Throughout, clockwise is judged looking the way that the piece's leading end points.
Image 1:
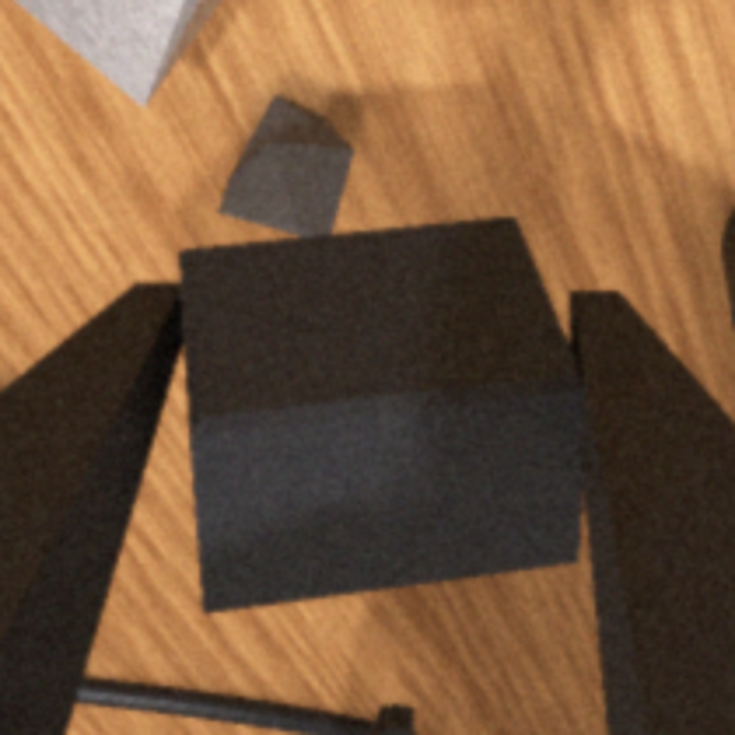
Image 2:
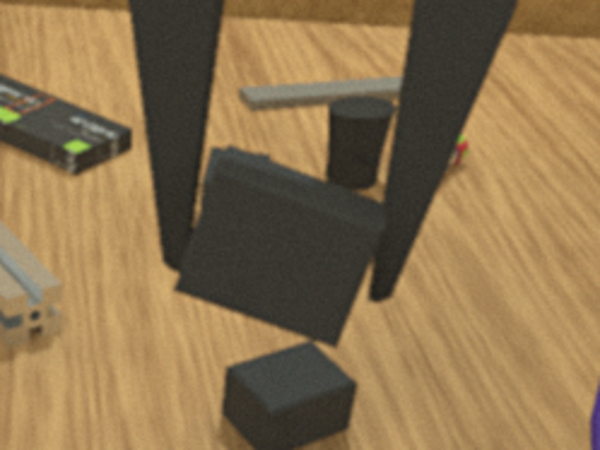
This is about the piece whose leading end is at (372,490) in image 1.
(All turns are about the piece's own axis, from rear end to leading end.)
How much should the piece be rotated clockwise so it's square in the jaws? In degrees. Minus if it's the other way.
12
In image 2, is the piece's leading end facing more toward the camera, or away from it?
toward
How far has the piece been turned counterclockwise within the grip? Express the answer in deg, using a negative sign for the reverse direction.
12
